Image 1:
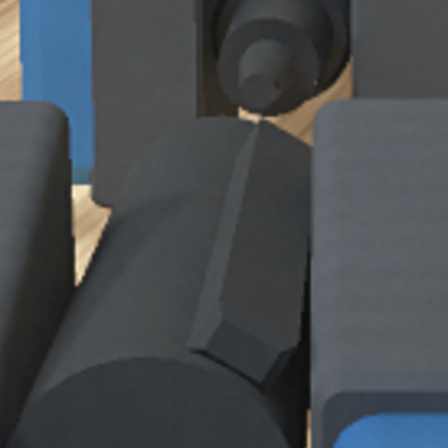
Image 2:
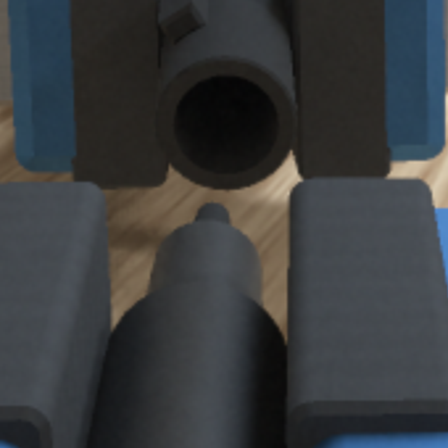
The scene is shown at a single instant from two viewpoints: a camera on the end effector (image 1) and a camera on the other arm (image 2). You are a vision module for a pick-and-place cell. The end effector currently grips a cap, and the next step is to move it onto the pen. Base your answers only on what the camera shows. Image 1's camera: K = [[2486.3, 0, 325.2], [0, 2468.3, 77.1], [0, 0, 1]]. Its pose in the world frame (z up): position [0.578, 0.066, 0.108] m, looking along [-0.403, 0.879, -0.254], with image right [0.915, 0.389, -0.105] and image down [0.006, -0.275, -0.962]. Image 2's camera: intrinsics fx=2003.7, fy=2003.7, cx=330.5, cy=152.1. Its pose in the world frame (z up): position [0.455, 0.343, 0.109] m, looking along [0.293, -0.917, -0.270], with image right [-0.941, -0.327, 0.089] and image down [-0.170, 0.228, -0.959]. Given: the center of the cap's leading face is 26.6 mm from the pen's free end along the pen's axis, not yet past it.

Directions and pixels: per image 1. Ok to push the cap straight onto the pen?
Not yet. Shift the cap 2.4 mm toward the top of the picture. Then guide it straight on.
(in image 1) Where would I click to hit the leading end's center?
(222, 215)
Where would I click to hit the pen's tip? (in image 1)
(258, 91)
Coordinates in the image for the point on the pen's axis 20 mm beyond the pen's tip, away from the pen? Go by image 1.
(232, 152)
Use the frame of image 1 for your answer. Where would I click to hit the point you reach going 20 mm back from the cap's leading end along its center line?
(198, 310)
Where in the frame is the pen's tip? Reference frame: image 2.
(212, 217)
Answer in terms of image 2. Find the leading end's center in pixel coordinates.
(226, 125)
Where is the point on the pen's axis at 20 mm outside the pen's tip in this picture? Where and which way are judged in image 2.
(222, 124)
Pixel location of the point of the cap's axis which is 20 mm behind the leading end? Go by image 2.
(226, 54)
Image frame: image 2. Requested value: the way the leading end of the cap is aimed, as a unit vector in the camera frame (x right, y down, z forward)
[0.05, 0.35, -0.94]
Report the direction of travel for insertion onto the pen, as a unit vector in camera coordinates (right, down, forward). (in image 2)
[0.02, 0.35, -0.94]
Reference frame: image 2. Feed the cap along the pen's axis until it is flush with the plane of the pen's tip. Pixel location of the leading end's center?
(214, 248)
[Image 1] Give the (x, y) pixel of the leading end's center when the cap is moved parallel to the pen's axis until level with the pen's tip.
(258, 125)
